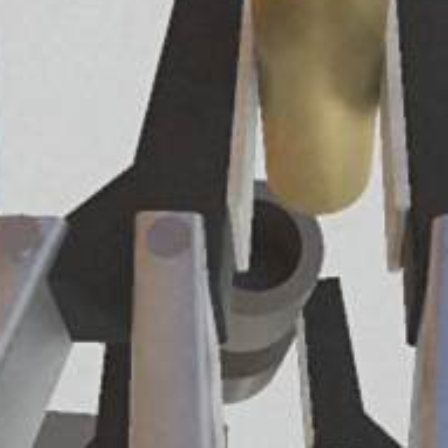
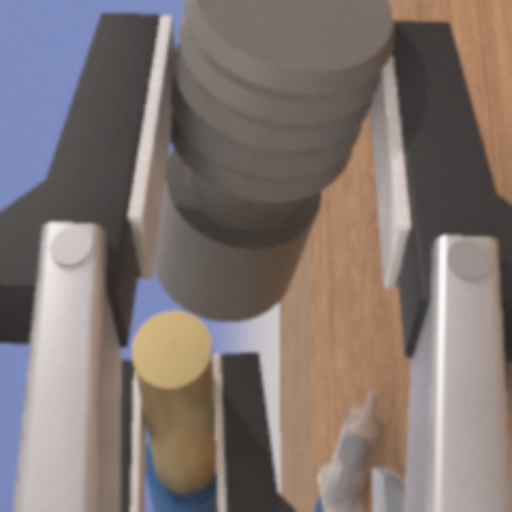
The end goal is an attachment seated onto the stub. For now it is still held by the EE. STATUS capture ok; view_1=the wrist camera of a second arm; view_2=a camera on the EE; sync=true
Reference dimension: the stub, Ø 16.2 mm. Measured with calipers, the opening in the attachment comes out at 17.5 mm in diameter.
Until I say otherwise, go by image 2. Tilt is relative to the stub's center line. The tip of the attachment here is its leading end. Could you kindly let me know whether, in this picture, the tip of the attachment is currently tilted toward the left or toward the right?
The tip is tilted toward the left.

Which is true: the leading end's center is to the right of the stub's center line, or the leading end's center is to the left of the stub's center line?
right

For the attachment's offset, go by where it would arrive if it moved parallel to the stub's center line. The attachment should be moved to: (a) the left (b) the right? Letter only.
a
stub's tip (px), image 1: (318,165)
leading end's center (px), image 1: (255,243)
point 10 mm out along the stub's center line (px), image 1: (318,193)
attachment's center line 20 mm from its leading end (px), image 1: (242,281)
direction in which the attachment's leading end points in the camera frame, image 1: [0.17, -0.58, -0.80]
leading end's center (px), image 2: (223,255)
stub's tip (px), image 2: (171,348)
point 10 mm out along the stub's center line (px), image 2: (168,324)
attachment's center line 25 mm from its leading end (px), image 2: (247,169)
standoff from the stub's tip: 32.7 mm
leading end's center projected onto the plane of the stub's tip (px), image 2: (227,341)
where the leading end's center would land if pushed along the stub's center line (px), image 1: (244,160)
